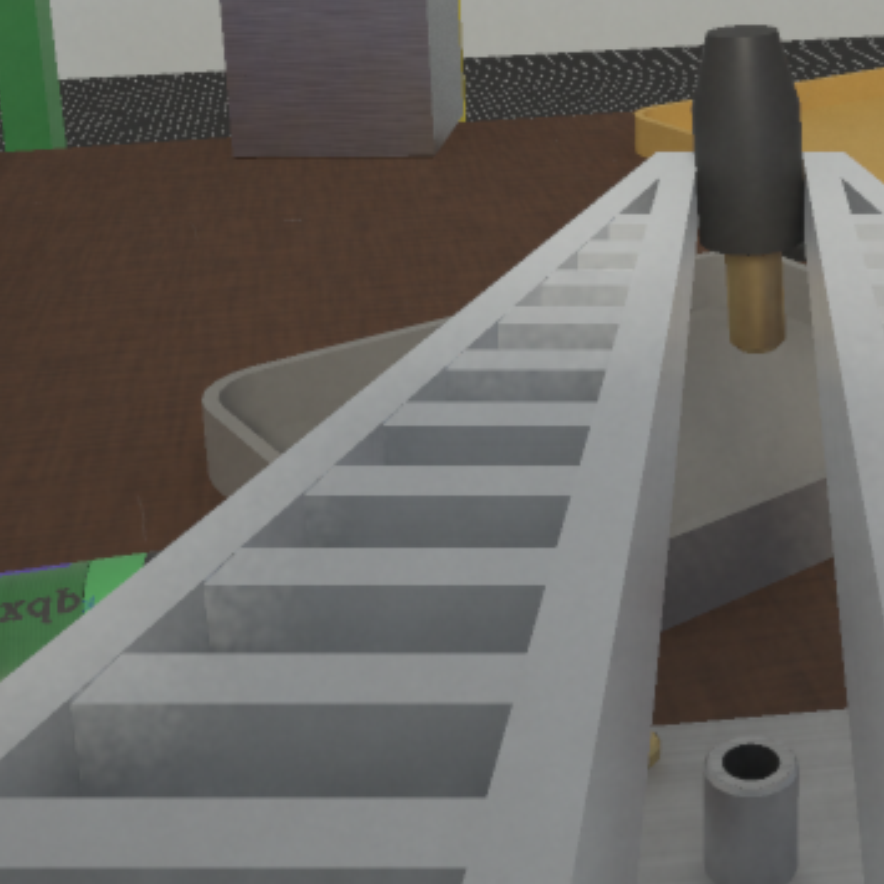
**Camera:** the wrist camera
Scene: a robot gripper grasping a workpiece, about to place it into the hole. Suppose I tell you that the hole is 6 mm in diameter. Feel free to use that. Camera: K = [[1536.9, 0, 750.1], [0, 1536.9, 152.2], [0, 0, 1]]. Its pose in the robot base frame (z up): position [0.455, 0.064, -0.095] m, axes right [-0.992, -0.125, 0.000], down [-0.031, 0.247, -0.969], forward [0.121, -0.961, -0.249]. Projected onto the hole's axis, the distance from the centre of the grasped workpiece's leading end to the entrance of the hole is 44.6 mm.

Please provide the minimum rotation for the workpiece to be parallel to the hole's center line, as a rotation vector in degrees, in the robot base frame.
[0, -3, 0]

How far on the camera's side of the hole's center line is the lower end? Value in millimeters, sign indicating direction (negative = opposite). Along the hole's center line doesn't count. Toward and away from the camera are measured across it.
-2.5

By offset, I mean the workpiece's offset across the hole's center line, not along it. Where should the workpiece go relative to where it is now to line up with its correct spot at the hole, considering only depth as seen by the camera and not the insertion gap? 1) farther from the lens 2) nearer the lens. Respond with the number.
2

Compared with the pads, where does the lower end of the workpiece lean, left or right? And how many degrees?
3 degrees right

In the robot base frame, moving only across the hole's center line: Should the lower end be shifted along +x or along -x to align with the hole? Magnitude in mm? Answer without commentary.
0.4 mm +x

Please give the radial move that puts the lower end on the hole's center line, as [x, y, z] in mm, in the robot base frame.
[0.4, 2.6, 0.0]

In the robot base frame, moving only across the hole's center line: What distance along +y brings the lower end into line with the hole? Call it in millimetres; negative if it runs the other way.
2.6

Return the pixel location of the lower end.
(758, 346)

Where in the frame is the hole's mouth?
(751, 762)

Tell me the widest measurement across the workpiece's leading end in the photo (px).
39

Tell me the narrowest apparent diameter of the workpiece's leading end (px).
15

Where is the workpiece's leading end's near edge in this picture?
(758, 353)

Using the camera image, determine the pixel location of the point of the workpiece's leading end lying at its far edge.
(758, 339)

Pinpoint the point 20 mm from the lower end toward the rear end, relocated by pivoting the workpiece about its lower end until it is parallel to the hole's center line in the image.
(758, 146)

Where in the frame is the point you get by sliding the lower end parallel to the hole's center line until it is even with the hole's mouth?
(757, 747)

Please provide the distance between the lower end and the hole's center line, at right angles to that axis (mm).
2.6
